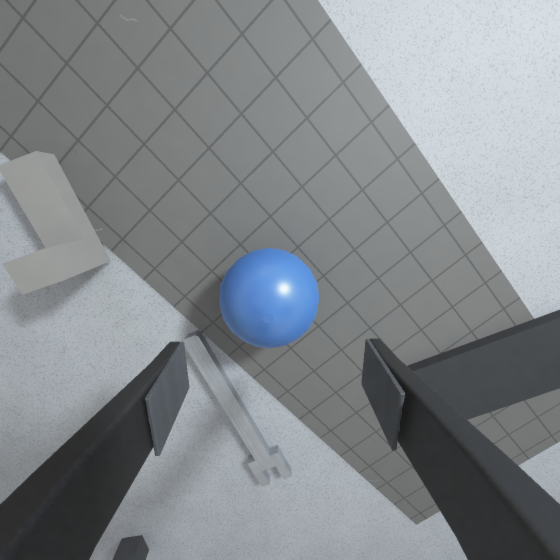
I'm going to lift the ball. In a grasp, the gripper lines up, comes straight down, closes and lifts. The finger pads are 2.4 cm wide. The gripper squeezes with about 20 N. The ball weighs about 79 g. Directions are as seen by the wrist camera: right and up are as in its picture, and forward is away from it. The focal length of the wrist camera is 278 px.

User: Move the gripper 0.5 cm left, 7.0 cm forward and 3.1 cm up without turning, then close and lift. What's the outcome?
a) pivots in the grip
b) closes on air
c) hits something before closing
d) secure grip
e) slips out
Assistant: d

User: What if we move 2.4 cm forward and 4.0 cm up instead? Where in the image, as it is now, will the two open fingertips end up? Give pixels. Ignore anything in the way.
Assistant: (202, 276) and (349, 274)

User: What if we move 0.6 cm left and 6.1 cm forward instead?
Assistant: (208, 336) and (326, 335)
